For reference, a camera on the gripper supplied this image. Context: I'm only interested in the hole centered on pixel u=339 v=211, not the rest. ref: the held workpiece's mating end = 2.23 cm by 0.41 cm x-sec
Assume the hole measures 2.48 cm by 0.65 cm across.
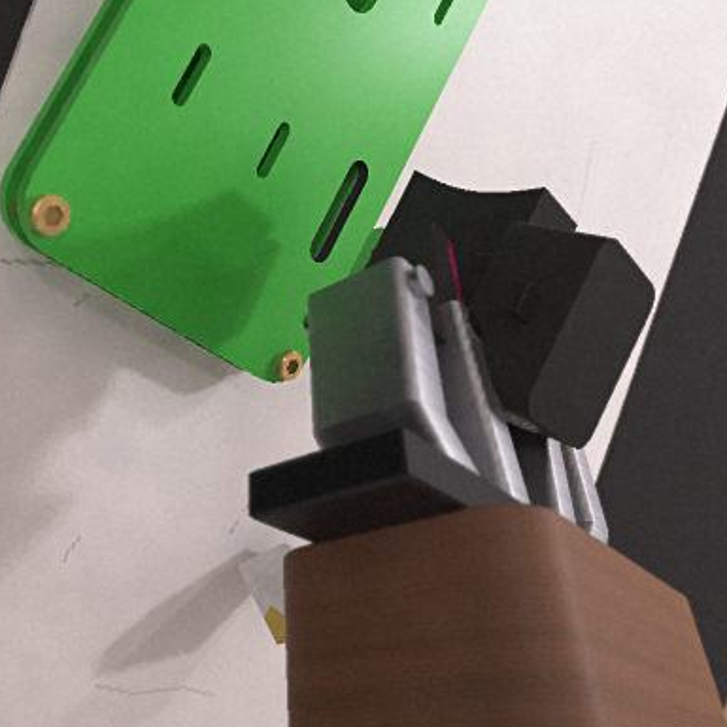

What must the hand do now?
Swing the held workpiece's back end 3° away from the viewer, pivoting on its tip. Shift the held workpiece 12 mm toward the top of the picture and 4 mm away from the viewer. Then slide it straight in.
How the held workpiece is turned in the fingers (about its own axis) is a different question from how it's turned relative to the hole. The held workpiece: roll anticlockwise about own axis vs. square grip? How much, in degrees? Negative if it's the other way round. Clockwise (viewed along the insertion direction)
2
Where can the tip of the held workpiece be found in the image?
[355, 275]
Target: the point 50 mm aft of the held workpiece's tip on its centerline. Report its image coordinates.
[592, 346]
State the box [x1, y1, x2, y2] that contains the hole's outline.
[310, 160, 368, 262]
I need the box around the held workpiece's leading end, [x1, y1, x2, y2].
[327, 226, 383, 323]
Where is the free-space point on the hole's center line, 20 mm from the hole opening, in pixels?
[414, 224]
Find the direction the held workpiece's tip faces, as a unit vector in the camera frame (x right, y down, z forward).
[-0.57, -0.23, 0.79]
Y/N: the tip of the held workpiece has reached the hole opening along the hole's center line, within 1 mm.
no
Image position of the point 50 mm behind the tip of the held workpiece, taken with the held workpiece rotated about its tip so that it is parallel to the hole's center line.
[602, 340]
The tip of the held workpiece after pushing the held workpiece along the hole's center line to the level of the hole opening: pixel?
[315, 264]
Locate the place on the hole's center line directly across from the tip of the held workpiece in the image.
[380, 218]
